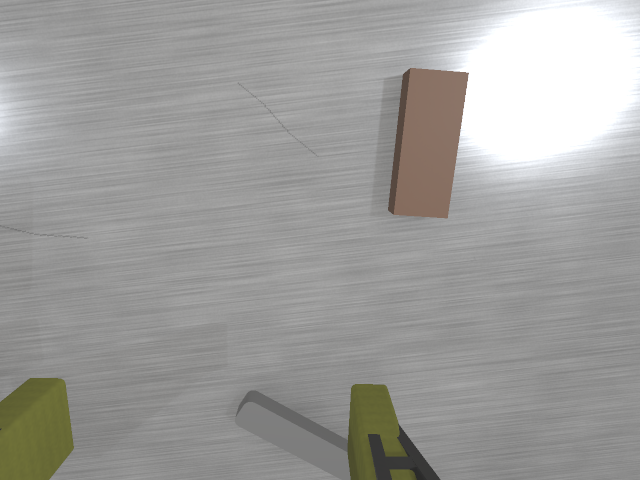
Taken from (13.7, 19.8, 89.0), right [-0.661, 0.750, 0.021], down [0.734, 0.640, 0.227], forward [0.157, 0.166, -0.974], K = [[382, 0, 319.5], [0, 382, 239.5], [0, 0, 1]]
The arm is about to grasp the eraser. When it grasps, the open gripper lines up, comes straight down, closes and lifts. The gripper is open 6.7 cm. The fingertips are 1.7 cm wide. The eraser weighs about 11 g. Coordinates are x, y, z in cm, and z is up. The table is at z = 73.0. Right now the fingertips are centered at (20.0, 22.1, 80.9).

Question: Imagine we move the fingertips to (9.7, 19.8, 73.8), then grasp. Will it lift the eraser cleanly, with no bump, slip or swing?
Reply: Yes

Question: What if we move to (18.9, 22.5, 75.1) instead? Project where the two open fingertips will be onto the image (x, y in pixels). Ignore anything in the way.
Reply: (188, 299) and (361, 303)

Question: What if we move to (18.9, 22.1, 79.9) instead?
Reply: (119, 359) and (373, 364)

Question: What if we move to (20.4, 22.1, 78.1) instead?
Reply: (119, 362) and (332, 366)

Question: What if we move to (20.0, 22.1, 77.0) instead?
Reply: (140, 337) and (337, 341)

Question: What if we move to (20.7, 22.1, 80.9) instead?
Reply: (55, 433) and (330, 437)

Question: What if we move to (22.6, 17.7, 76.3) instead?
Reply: (3, 304) and (196, 308)
